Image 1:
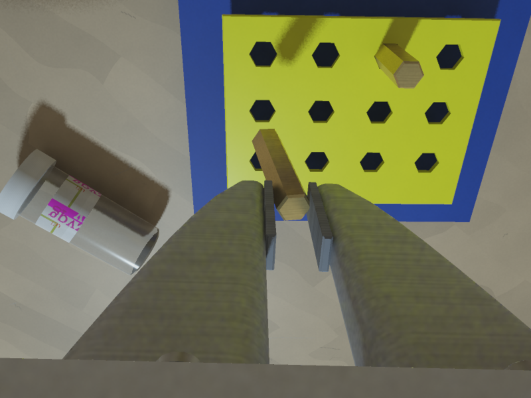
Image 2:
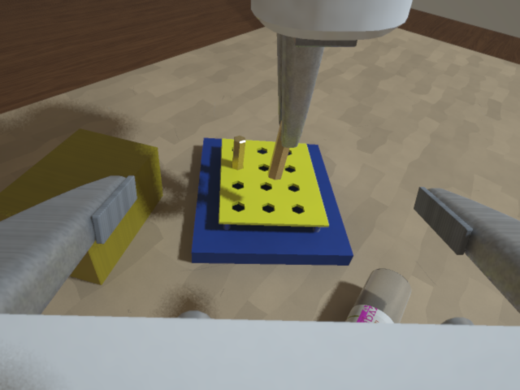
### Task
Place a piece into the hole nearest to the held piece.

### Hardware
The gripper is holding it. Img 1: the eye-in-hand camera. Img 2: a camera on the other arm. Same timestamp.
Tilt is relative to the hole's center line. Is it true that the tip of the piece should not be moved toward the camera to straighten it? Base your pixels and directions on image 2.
Yes

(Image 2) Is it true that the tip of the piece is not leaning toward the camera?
No

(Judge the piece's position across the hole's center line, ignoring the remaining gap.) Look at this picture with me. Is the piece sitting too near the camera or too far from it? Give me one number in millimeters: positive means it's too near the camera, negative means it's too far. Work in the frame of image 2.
-0.9 mm

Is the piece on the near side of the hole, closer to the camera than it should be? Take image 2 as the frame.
No

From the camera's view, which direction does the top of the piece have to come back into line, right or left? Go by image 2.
Left

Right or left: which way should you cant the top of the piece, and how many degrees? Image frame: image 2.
Left, 4 degrees
